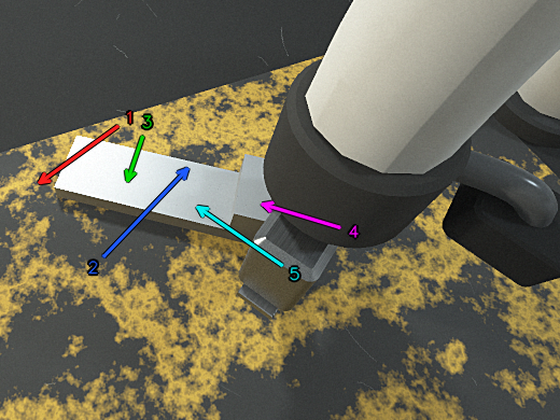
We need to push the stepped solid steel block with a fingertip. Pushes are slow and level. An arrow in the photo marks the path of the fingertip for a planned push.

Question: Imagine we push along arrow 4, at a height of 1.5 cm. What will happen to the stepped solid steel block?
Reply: It slides along with almost no turn.
